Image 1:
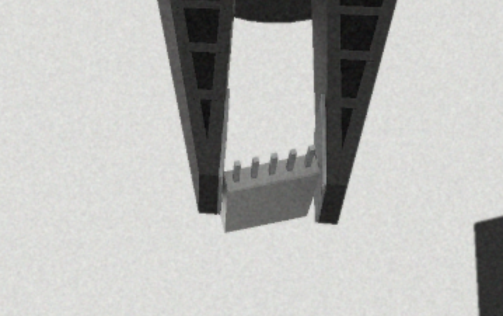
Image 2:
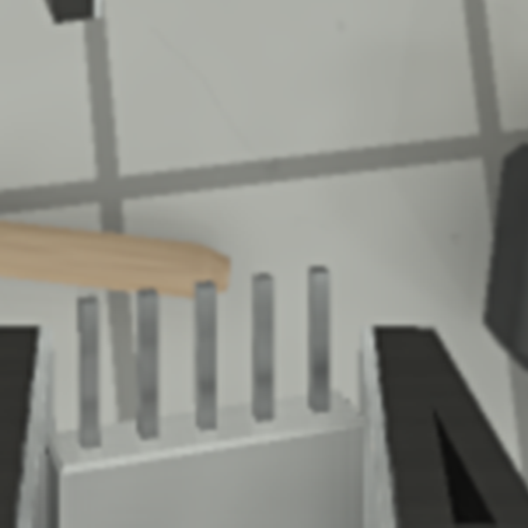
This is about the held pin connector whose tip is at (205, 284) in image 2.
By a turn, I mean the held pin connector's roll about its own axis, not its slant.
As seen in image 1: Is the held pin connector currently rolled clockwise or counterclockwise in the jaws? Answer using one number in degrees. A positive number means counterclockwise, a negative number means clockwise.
17
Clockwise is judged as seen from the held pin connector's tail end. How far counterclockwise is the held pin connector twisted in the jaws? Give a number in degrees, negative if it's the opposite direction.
-17
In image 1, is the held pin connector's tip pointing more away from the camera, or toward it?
Toward
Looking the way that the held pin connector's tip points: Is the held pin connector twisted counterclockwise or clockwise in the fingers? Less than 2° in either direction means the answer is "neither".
Clockwise
